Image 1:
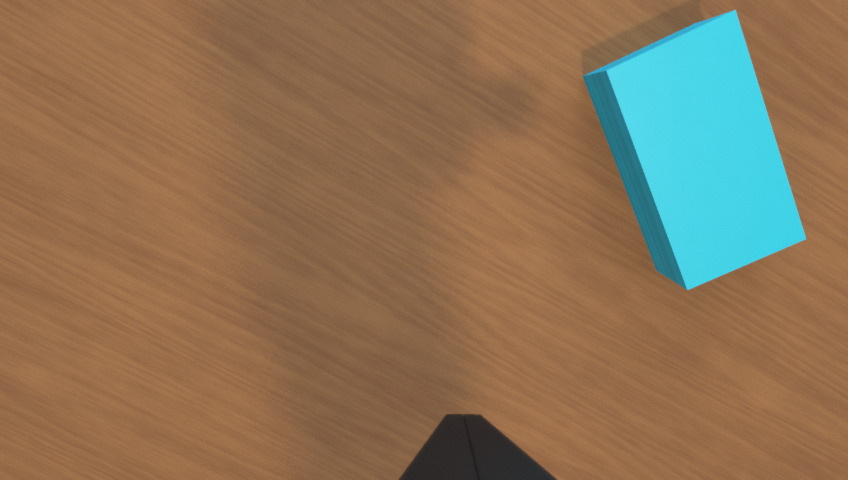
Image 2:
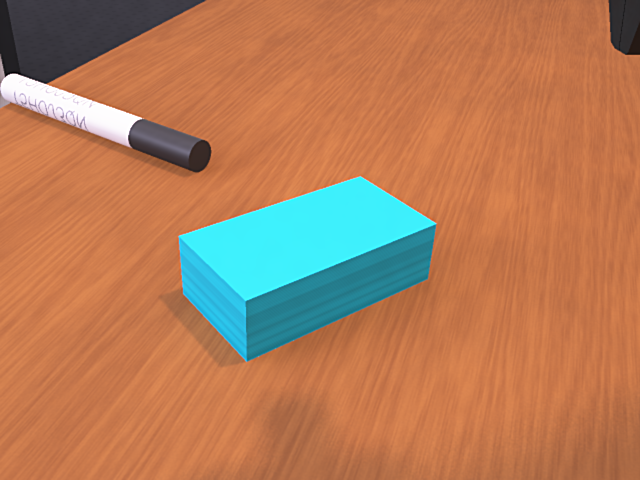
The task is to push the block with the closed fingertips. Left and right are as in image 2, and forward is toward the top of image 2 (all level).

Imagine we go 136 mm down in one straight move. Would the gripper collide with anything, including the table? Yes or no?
Yes
